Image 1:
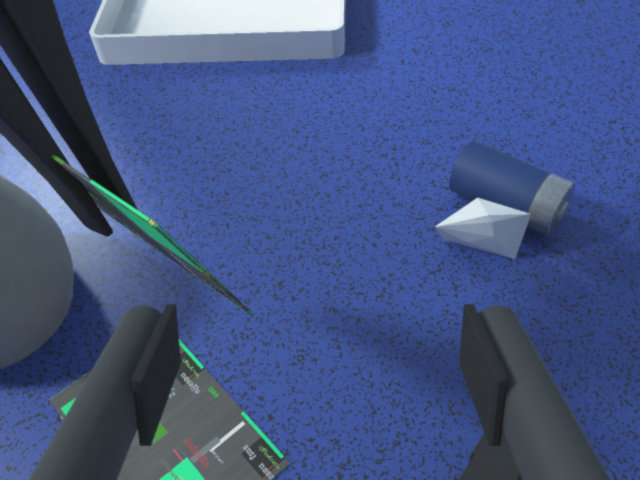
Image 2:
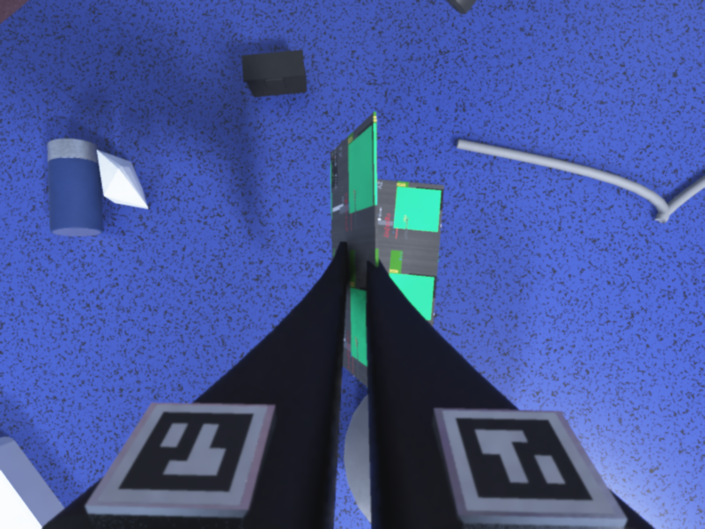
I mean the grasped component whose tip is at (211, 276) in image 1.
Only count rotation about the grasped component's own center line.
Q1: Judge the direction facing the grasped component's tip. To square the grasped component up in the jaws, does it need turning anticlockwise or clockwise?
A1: clockwise

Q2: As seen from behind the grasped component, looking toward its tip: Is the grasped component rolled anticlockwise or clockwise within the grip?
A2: clockwise

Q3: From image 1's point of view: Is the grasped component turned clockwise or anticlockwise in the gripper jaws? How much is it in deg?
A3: anticlockwise, 17 degrees

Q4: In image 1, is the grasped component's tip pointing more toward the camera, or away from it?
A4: toward
